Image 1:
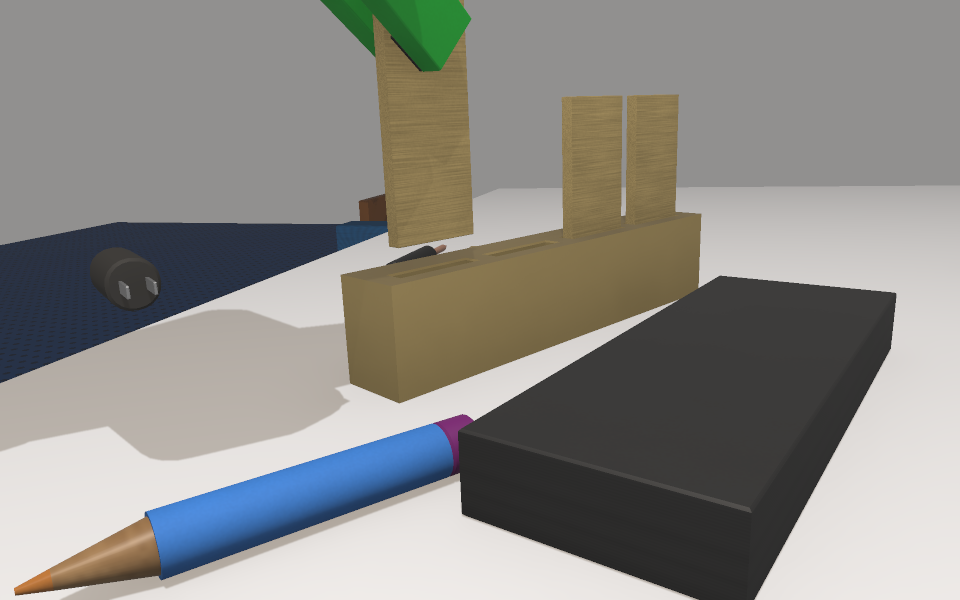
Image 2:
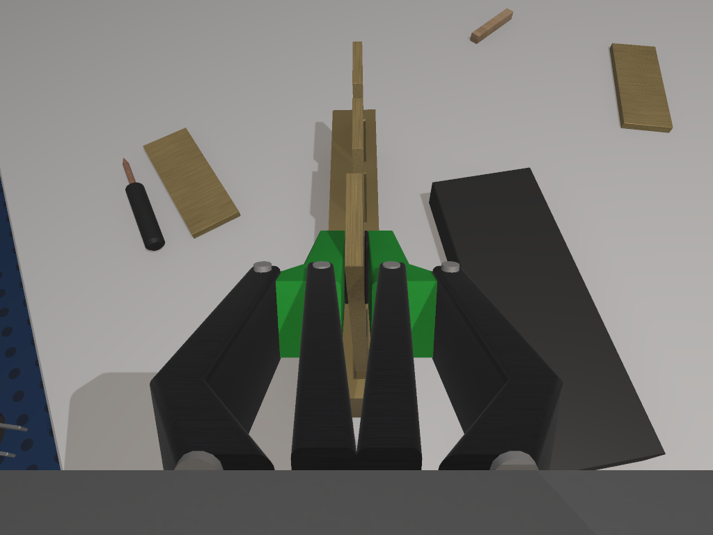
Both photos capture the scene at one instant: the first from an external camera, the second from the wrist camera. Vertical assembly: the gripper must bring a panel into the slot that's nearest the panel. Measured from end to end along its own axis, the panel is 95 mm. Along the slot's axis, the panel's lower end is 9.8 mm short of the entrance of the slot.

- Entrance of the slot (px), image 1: x=435, y=267
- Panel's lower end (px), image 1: x=432, y=240
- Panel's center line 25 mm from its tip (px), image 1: x=428, y=167
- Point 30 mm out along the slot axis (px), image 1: x=430, y=181
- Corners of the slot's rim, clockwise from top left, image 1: x=389, y=275, x=465, y=258, x=477, y=260, x=401, y=277
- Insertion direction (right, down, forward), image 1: [0.04, 0.97, 0.25]
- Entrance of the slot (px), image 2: x=360, y=342
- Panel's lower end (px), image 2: x=360, y=335
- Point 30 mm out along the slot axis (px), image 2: x=359, y=317
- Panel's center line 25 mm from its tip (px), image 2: x=359, y=313
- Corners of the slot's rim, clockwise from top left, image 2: x=354, y=309, x=366, y=309, x=367, y=377, x=353, y=377
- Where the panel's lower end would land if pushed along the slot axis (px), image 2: x=361, y=343
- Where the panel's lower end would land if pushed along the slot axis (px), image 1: x=434, y=267
